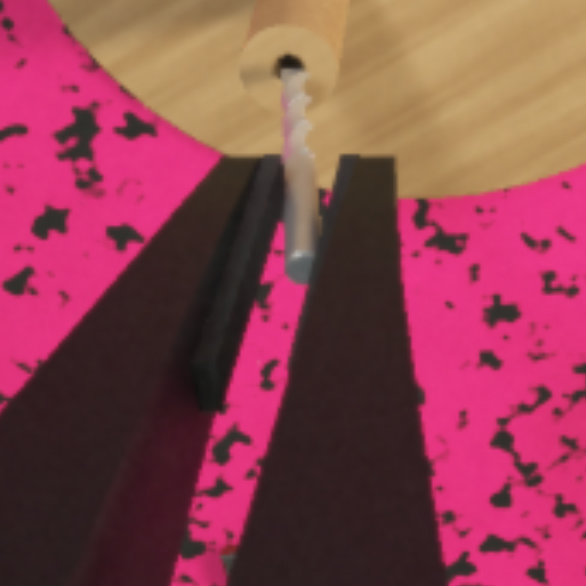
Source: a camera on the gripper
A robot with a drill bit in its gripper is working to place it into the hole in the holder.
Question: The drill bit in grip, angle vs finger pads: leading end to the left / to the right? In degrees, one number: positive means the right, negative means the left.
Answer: -10.2
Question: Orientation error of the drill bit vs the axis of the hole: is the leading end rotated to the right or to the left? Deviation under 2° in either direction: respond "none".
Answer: left
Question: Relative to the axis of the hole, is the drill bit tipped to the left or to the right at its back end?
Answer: right
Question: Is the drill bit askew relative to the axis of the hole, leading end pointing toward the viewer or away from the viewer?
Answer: away
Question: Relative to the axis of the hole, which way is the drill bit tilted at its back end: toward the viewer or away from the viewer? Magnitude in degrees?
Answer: toward, 6.2°
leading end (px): (295, 74)
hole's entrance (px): (288, 70)
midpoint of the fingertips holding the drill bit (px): (313, 174)
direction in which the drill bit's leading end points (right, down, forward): [-0.18, -0.38, 0.91]
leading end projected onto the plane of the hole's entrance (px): (296, 70)
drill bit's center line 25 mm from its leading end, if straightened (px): (278, 156)
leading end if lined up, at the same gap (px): (287, 73)
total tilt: 7.7°
